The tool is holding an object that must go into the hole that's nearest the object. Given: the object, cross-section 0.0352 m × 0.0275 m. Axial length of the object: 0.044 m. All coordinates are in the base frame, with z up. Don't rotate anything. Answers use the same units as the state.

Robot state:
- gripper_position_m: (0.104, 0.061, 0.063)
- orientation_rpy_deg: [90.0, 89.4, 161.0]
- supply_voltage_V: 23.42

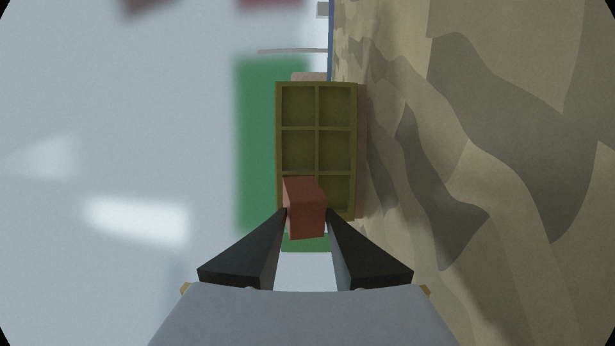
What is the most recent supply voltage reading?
23.42 V
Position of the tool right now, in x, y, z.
(0.104, 0.061, 0.063)
